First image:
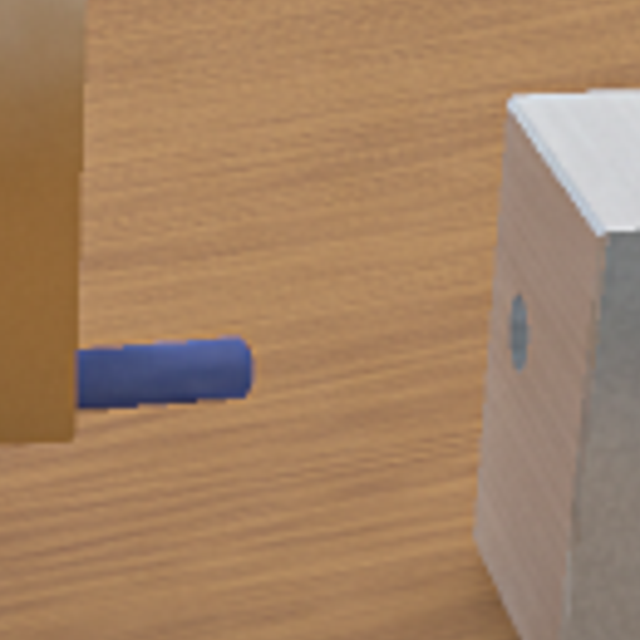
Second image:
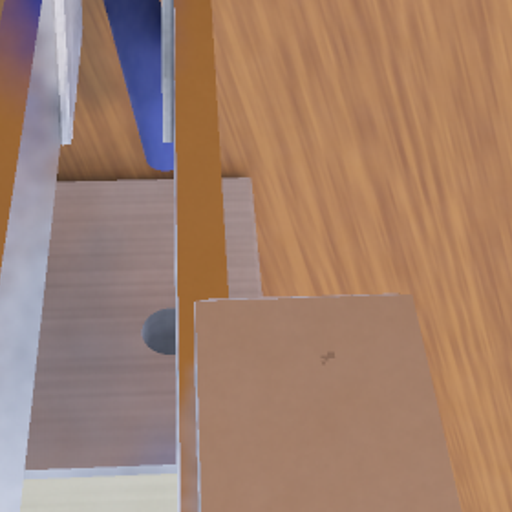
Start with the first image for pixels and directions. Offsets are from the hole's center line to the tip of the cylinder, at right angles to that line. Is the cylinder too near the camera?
No
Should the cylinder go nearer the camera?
Yes
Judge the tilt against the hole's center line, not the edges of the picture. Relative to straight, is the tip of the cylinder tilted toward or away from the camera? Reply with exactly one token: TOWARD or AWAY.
AWAY
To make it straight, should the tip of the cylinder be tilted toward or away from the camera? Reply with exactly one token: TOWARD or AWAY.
TOWARD
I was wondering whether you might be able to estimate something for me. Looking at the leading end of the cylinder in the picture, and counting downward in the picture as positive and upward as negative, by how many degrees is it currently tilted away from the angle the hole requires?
-2°
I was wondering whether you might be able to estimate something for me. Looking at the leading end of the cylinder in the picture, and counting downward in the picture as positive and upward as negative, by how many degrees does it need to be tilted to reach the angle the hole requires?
+2°
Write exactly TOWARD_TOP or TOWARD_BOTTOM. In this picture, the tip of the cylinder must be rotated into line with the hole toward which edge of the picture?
TOWARD_BOTTOM
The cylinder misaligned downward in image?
Yes
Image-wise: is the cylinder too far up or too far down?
Too far down
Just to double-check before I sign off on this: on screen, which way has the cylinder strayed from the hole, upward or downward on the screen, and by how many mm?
Downward, 2.3 mm
